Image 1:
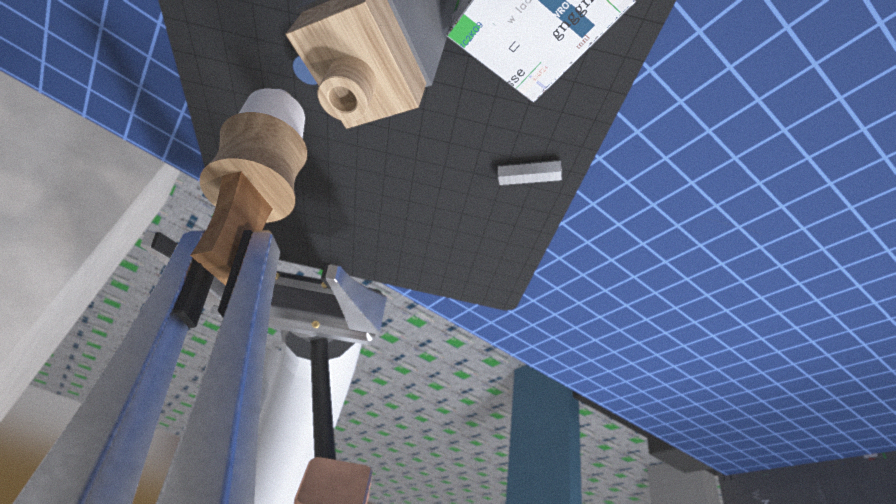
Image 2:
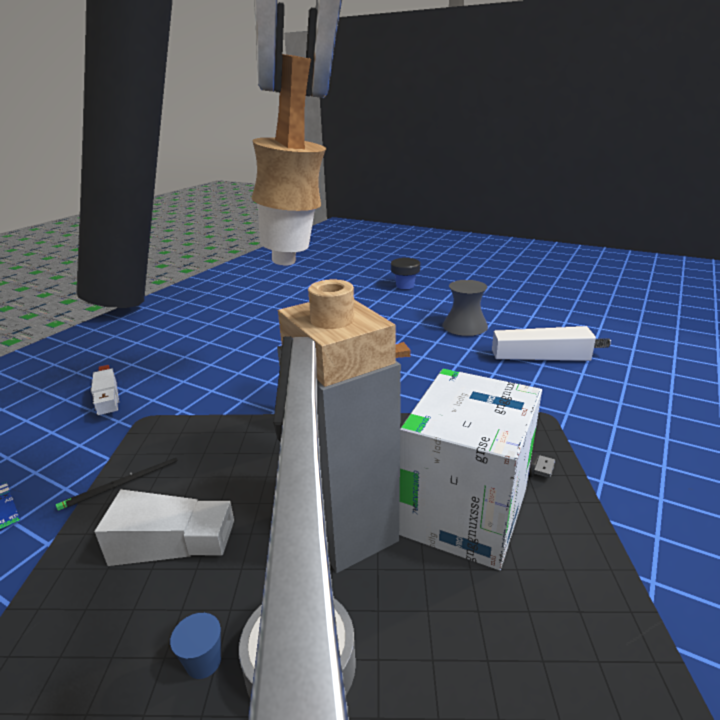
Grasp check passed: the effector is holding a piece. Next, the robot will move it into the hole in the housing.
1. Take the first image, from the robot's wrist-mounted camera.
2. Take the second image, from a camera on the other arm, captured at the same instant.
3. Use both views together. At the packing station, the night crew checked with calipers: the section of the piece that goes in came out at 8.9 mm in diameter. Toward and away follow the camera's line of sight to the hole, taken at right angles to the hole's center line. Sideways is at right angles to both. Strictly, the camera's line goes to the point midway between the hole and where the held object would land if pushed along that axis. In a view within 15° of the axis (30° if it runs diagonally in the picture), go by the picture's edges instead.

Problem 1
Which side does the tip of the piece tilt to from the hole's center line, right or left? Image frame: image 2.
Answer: left
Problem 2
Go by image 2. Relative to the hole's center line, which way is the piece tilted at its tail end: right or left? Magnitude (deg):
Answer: right, 8°
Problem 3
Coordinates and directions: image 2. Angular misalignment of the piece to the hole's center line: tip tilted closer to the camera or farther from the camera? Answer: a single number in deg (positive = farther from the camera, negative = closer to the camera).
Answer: 3
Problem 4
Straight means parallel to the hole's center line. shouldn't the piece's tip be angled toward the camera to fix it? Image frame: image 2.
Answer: yes
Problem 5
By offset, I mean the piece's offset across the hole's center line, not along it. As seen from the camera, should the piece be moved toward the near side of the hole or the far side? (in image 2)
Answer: near
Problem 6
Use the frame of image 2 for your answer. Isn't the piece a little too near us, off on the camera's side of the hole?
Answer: No
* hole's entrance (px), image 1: (342, 100)
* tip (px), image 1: (280, 100)
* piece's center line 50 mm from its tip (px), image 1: (241, 213)
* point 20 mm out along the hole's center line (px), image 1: (324, 134)
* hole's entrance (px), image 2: (330, 287)
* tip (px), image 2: (283, 261)
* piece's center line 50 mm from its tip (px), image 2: (290, 119)
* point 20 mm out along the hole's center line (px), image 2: (327, 236)
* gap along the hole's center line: 0.0102 m
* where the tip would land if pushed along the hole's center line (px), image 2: (286, 286)
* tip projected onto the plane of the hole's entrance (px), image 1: (291, 83)
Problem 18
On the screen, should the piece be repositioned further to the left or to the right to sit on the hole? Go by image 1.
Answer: It should be repositioned further to the right.
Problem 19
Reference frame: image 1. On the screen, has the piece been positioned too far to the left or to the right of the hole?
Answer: It has been positioned too far to the left.
